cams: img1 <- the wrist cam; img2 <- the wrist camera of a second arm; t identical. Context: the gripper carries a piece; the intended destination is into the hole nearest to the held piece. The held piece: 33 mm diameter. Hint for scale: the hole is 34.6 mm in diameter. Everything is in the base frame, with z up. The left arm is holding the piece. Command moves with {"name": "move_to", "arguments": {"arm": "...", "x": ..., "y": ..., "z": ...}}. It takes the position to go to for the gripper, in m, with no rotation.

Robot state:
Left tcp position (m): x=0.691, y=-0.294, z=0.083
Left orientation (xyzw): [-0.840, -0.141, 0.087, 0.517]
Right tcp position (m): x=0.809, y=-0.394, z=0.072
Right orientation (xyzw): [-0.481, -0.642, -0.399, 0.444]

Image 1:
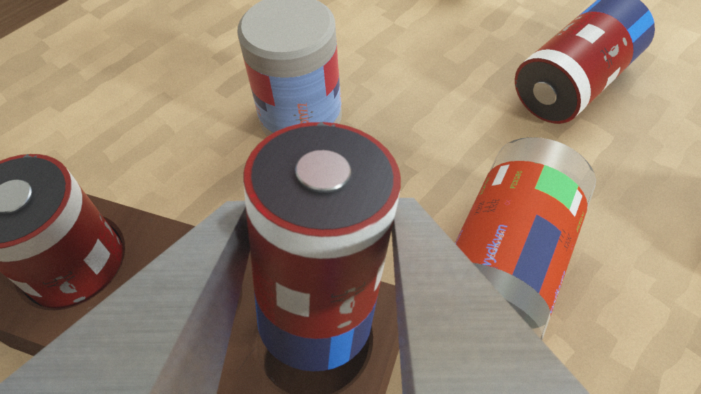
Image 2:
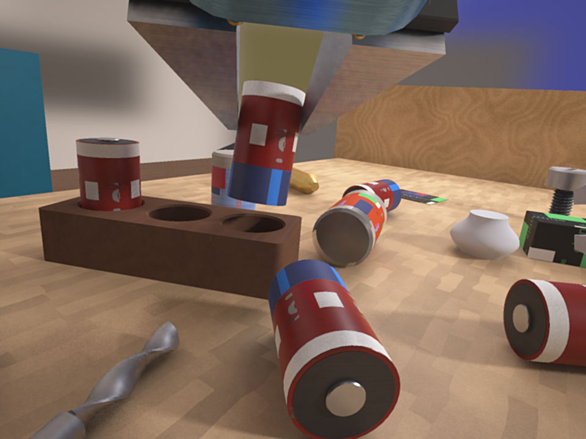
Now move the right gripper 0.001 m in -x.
{"name": "move_to", "arguments": {"arm": "right", "x": 0.808, "y": -0.394, "z": 0.072}}
